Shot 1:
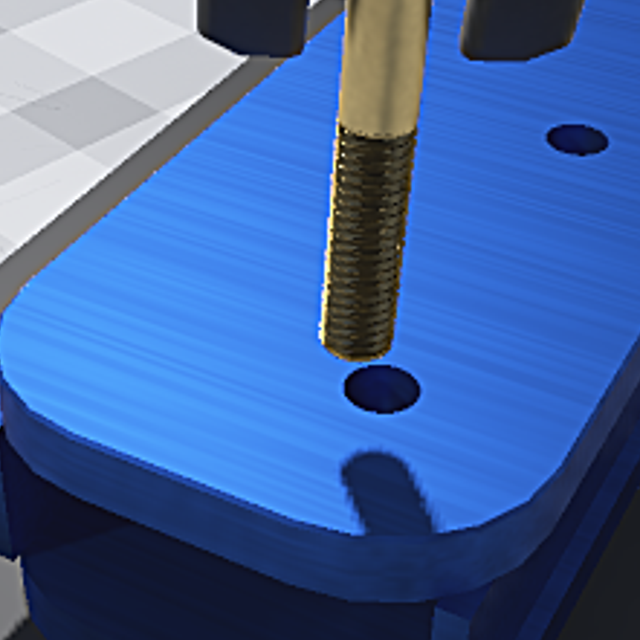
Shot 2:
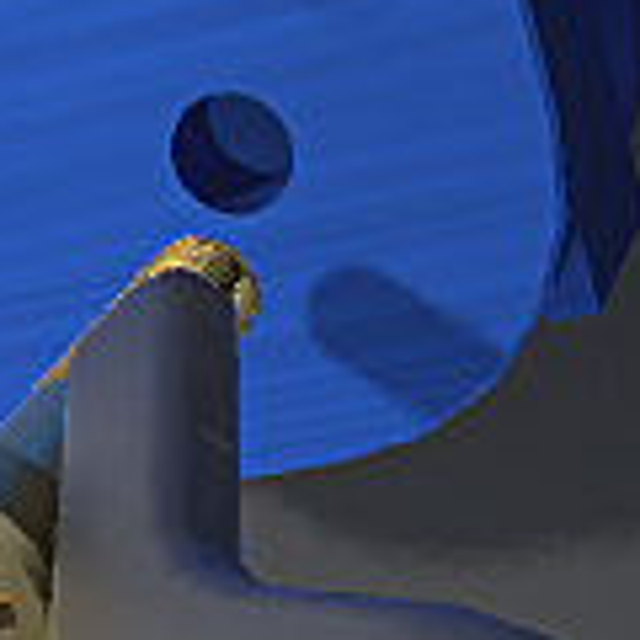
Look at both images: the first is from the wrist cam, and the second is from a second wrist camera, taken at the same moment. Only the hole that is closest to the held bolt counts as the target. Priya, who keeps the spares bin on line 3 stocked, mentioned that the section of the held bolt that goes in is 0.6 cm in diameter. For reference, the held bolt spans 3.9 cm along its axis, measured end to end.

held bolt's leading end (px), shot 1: (356, 342)
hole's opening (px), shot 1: (381, 388)
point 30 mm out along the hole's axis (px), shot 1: (407, 68)
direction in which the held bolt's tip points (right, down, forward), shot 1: [-0.03, 0.77, 0.63]
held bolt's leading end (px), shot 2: (203, 290)
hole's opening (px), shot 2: (232, 154)
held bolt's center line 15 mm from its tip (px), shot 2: (112, 397)
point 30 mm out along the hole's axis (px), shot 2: (39, 375)
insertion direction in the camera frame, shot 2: [0.29, -0.44, 0.85]
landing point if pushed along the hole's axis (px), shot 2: (245, 237)
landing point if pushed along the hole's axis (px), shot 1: (351, 416)
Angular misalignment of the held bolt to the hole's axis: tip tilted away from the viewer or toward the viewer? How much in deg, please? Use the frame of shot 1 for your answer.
toward, 1°
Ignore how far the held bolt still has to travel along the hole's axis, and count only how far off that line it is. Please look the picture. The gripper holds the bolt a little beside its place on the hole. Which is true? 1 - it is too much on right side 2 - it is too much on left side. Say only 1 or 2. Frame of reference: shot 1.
2
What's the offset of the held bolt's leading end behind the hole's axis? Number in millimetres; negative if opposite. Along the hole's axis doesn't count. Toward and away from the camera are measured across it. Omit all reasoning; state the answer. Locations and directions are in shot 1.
-3.9
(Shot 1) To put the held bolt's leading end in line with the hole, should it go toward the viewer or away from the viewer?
away
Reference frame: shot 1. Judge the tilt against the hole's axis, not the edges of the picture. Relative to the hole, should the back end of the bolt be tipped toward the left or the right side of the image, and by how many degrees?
Toward the left side, 2 degrees
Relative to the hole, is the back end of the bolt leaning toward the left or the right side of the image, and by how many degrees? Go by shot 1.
Toward the right side, 2 degrees
